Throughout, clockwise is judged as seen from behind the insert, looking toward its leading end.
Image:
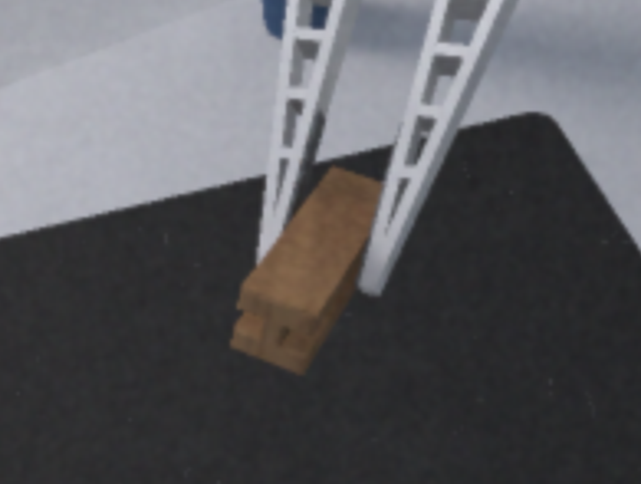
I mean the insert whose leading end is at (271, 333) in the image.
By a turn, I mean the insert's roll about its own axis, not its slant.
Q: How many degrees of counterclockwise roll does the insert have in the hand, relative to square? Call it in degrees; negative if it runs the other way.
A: +11
